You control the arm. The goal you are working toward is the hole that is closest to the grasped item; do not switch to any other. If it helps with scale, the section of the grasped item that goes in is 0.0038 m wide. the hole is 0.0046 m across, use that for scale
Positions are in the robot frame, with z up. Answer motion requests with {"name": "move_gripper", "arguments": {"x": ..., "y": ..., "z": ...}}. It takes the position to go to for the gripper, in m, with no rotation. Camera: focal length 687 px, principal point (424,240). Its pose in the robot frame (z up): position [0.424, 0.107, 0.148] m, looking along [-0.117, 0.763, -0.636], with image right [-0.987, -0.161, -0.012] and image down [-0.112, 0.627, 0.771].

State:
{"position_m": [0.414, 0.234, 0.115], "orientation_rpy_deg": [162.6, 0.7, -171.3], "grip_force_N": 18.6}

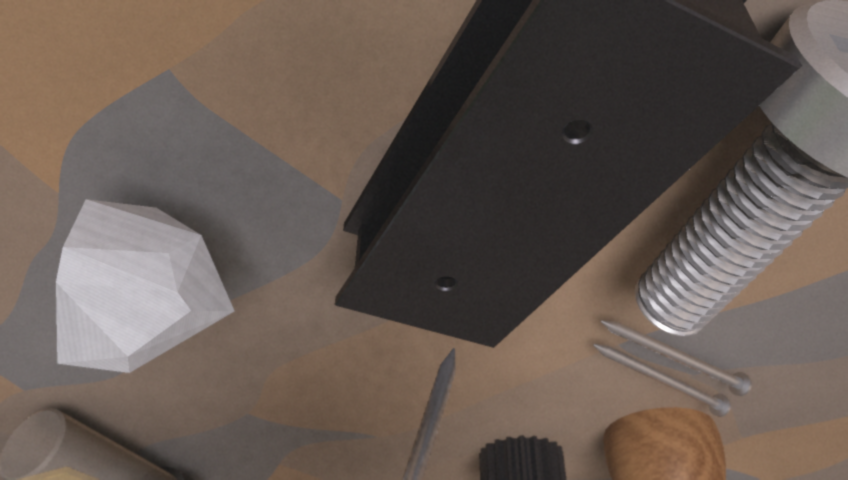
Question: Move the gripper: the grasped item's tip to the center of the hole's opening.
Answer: {"name": "move_gripper", "arguments": {"x": 0.416, "y": 0.230, "z": 0.100}}
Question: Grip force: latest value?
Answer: 18.6 N
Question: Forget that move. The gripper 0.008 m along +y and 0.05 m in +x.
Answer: {"name": "move_gripper", "arguments": {"x": 0.464, "y": 0.242, "z": 0.115}}
